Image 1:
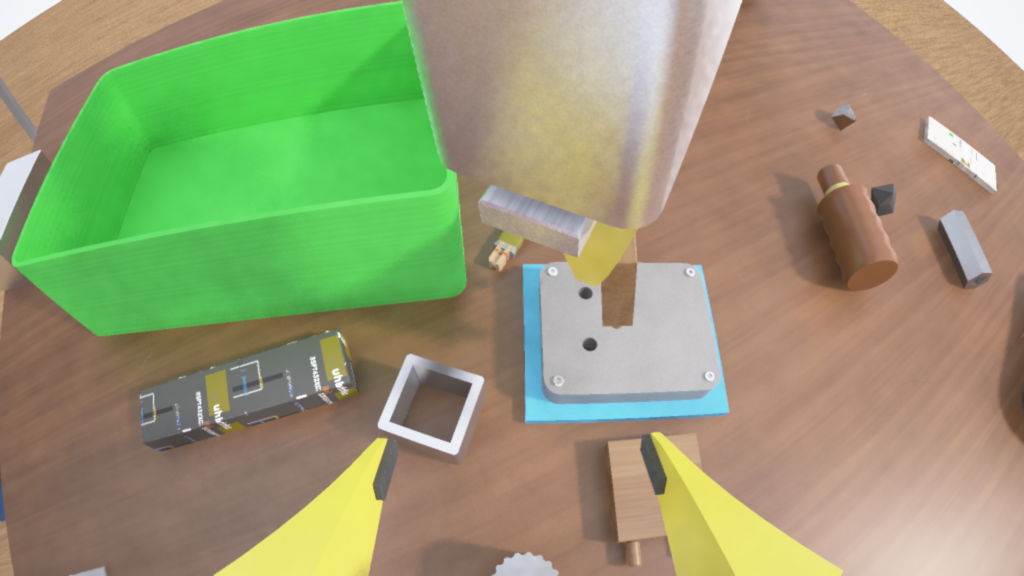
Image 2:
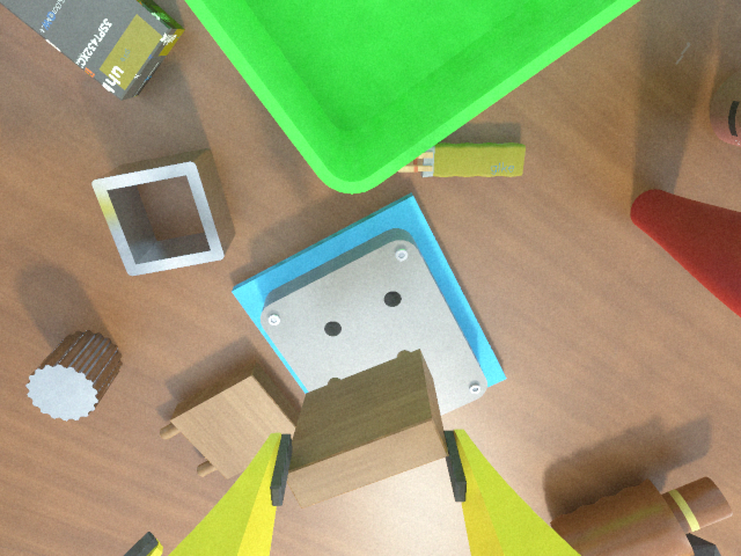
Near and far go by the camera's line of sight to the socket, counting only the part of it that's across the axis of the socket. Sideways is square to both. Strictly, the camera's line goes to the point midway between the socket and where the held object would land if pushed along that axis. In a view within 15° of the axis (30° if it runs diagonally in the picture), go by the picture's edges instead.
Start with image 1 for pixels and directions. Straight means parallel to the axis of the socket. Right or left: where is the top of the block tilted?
left

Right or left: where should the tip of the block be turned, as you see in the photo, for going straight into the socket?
left

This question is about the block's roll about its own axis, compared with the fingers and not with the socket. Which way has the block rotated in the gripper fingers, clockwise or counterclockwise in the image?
Counterclockwise

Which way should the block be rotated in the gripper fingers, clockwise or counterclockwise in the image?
Clockwise

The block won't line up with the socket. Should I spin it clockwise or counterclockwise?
Spin it 4° counterclockwise.

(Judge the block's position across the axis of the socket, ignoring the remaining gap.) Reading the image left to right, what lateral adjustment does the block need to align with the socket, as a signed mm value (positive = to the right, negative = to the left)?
-8 mm

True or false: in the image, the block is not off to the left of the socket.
True

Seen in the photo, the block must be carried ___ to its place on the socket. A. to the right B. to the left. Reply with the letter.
B
